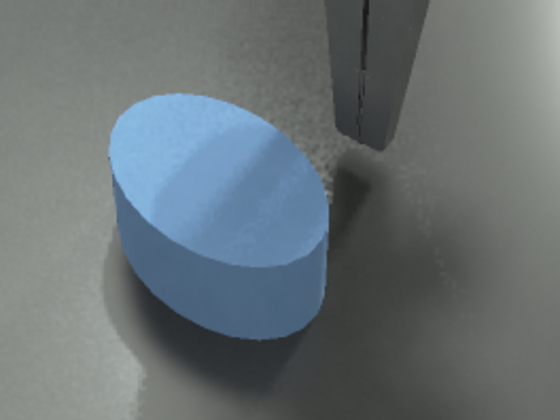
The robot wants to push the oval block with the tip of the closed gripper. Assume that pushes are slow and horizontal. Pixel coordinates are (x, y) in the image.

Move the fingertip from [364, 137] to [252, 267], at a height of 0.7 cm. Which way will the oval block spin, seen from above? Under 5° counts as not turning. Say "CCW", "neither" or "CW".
CW
